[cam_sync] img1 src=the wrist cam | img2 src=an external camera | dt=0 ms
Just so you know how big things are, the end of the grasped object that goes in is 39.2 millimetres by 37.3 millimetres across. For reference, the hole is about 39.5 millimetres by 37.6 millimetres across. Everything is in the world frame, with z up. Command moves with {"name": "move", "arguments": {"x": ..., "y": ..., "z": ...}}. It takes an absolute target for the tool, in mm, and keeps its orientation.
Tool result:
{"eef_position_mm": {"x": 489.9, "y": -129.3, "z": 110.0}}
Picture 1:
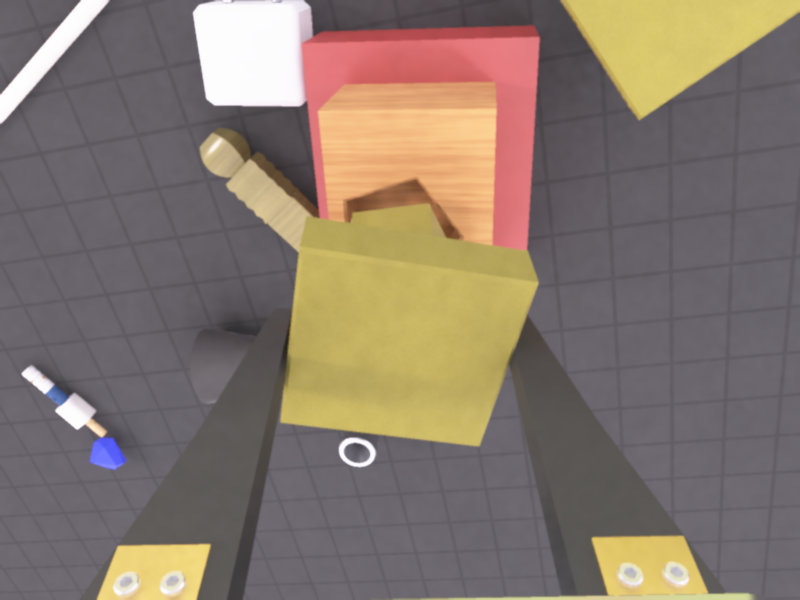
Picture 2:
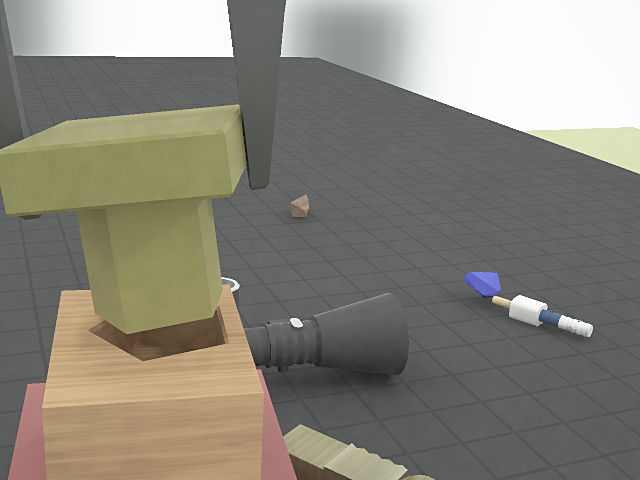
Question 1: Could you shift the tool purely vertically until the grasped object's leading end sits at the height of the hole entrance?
{"name": "move", "arguments": {"x": 489.9, "y": -129.3, "z": 105.4}}
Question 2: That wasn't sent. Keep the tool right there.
{"name": "move", "arguments": {"x": 489.9, "y": -129.3, "z": 110.0}}
